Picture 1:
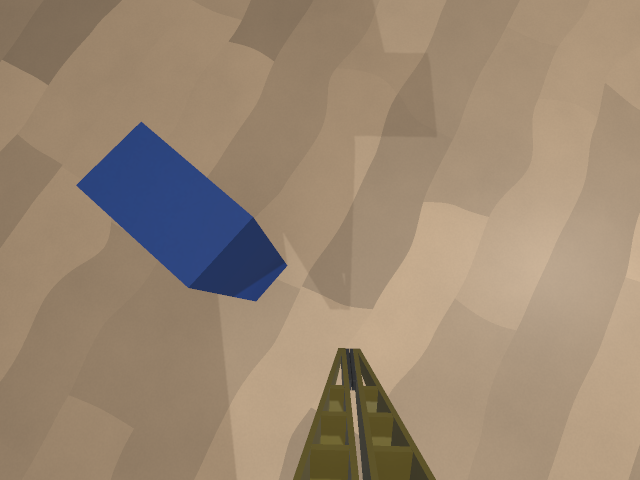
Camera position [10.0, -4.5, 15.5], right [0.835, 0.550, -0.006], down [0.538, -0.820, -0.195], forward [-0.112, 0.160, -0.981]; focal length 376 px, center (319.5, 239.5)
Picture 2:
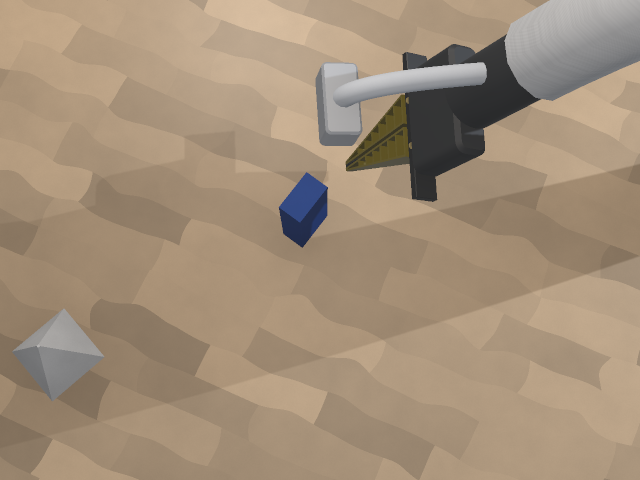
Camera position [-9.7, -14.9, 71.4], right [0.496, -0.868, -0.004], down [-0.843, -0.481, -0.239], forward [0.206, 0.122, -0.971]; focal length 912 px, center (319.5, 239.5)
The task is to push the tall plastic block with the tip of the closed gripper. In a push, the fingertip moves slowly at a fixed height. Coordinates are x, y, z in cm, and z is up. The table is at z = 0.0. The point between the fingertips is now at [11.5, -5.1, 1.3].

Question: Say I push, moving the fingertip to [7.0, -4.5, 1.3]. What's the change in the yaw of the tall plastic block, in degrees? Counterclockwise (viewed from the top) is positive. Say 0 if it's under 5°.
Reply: 0
